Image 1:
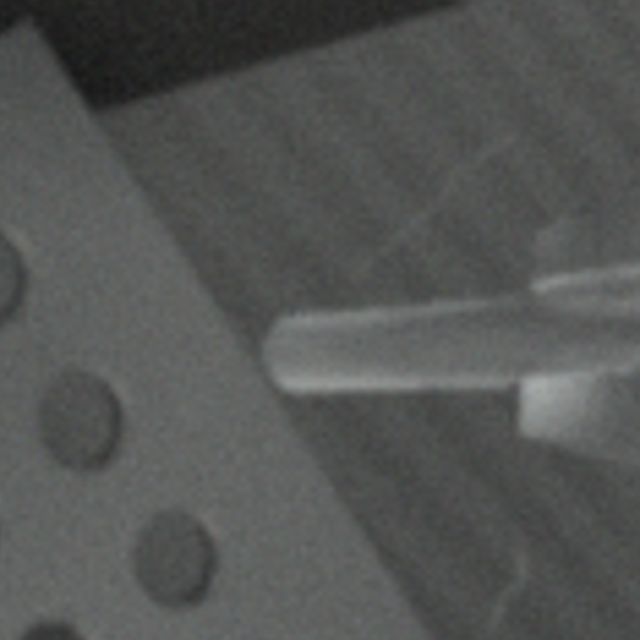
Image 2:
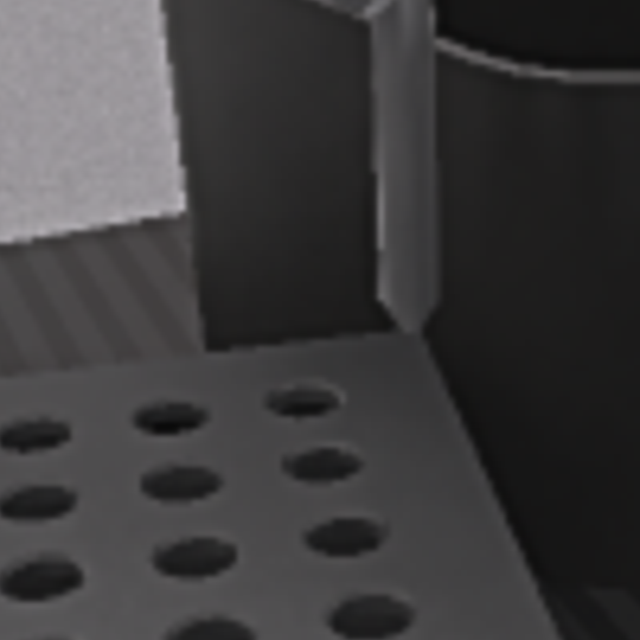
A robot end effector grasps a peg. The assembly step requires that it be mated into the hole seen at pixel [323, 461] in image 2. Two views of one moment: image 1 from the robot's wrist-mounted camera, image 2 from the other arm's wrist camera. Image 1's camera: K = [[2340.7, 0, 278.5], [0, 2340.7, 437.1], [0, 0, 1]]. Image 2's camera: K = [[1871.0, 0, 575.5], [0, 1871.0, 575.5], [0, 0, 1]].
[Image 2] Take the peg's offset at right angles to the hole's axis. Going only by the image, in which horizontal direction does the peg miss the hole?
Rightward

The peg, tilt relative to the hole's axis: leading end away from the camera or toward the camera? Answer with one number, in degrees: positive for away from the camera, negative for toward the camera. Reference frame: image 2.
+2

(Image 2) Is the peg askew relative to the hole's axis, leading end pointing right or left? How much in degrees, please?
left, 1°
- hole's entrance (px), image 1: (85,419)
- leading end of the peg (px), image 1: (271,354)
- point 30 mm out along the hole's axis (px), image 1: (253,409)
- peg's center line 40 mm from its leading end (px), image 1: (568,338)
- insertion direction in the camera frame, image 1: [-0.53, 0.02, 0.85]
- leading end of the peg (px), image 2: (411,328)
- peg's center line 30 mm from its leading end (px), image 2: (403,75)
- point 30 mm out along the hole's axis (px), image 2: (302,226)
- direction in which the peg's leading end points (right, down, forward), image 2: [-0.02, 0.82, 0.58]
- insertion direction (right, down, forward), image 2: [0.00, 0.84, 0.55]
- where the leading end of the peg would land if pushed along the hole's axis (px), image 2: (418,456)
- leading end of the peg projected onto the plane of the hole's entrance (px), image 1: (178,363)

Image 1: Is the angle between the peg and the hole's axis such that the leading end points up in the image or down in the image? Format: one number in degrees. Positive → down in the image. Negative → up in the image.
-1
